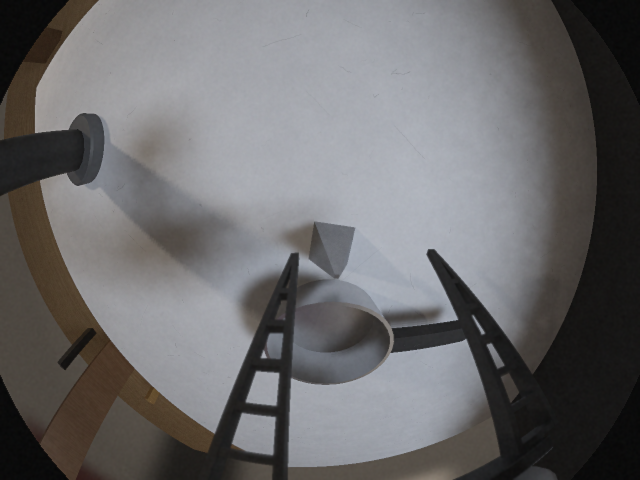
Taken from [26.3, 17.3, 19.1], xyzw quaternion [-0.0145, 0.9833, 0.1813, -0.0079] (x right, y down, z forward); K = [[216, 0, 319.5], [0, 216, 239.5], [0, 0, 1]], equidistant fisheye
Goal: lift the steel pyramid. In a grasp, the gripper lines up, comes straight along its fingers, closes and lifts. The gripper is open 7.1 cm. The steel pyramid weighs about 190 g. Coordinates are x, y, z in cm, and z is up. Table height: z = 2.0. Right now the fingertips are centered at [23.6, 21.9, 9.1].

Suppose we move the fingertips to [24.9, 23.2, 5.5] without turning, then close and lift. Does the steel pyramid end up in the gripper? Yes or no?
No

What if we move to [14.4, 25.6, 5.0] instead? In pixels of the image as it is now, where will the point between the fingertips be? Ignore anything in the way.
[450, 274]

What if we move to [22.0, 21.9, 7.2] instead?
[386, 241]
